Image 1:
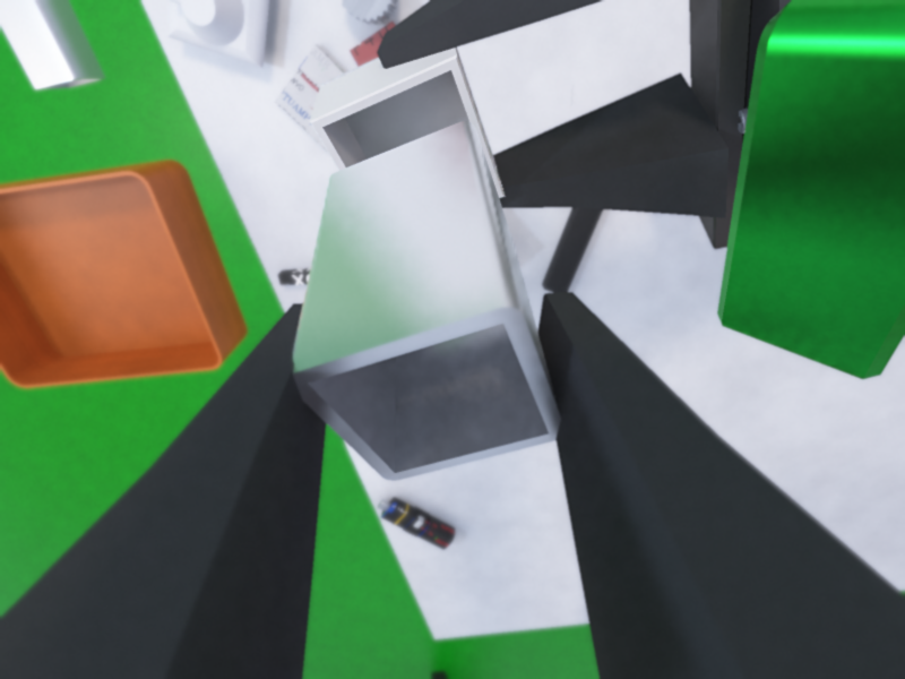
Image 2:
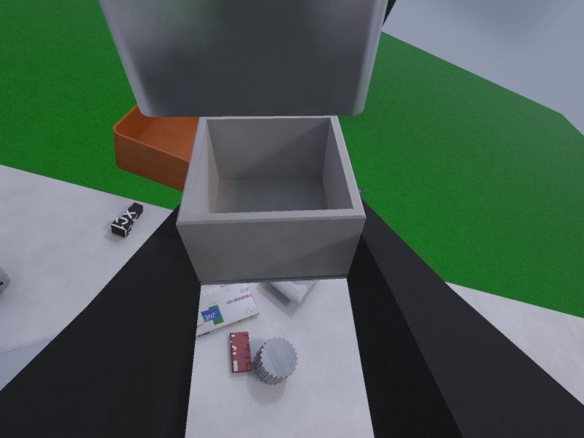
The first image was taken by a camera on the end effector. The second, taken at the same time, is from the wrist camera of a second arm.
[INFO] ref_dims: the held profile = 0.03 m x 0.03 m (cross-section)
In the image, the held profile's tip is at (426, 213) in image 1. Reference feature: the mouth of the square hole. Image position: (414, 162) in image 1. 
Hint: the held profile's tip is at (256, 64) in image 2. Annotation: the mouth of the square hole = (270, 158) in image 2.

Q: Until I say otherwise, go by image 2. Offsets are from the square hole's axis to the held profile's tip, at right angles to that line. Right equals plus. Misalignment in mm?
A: -1.8 mm

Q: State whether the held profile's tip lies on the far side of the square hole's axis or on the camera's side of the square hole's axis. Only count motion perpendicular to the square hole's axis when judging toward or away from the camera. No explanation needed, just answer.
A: camera's side

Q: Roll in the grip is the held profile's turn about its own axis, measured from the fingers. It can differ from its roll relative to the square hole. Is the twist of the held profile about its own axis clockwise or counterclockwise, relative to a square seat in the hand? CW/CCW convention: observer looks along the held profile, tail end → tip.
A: counterclockwise

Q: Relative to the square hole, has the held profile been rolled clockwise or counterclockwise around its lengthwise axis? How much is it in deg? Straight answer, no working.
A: clockwise, 0.8°

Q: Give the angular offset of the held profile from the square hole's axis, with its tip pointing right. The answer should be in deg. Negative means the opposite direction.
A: 0.0

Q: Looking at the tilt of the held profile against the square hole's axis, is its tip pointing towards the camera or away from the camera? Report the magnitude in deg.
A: 0.0°
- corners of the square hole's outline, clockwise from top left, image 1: (322, 127), (451, 69), (494, 193), (385, 234)
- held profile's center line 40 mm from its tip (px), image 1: (436, 358)
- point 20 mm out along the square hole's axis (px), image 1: (416, 207)
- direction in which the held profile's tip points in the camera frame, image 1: [-0.07, -0.72, 0.69]
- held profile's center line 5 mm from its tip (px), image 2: (253, 29)
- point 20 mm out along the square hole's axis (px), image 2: (267, 63)
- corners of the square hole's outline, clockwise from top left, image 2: (206, 119), (330, 117), (353, 208), (188, 214)
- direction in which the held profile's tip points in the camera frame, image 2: [-0.03, 0.64, 0.77]
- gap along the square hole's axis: 20.6 mm
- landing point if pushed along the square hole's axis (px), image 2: (262, 163)
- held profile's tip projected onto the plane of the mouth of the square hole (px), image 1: (423, 166)
